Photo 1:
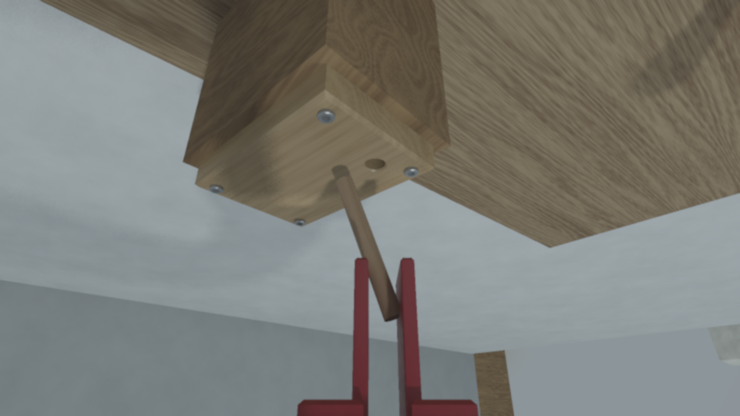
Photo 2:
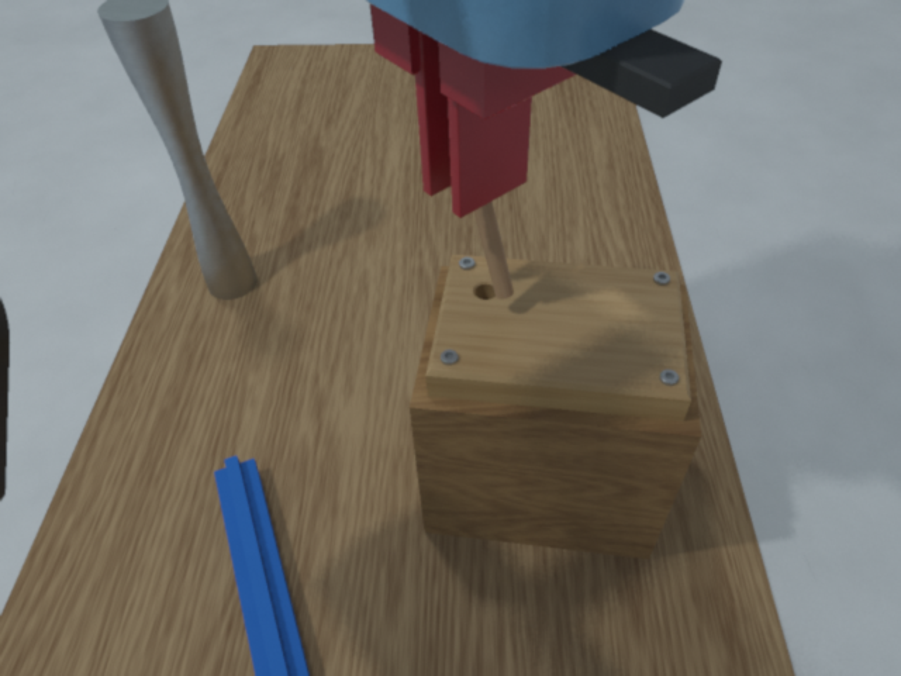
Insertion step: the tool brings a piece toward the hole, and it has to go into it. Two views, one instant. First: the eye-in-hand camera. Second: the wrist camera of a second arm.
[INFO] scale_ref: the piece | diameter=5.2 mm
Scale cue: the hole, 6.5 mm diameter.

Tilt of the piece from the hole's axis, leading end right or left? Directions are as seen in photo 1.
left
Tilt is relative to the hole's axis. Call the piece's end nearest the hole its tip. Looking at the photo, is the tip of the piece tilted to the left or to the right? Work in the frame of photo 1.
To the left.
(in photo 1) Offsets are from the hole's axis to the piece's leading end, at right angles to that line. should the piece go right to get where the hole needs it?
yes
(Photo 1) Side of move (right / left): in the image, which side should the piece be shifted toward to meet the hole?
Right
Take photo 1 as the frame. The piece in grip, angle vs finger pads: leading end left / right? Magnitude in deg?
18.7° left
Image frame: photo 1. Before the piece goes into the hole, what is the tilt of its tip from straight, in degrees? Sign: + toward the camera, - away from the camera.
-2.3°
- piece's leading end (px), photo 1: (344, 181)
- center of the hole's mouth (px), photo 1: (375, 165)
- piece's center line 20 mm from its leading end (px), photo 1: (364, 237)
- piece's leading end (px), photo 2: (504, 293)
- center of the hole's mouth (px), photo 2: (485, 290)
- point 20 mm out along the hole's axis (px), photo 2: (486, 237)
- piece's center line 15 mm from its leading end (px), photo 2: (492, 246)
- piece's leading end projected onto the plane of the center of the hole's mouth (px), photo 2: (504, 311)
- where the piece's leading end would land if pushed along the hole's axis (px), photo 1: (344, 162)
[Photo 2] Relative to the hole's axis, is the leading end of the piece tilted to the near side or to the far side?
near side
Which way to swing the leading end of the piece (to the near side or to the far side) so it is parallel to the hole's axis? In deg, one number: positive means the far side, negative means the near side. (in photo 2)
+12.8
